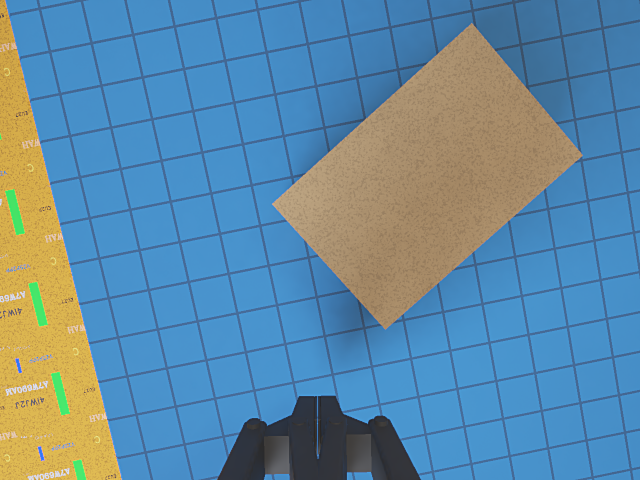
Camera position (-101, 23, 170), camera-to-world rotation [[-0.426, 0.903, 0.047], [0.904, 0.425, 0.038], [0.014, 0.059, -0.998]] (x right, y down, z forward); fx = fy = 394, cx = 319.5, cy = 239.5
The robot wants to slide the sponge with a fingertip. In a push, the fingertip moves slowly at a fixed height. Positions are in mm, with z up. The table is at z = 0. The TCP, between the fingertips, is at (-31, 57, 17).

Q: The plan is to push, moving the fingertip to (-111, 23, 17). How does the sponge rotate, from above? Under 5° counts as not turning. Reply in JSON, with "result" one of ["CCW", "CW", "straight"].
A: {"result": "CW"}
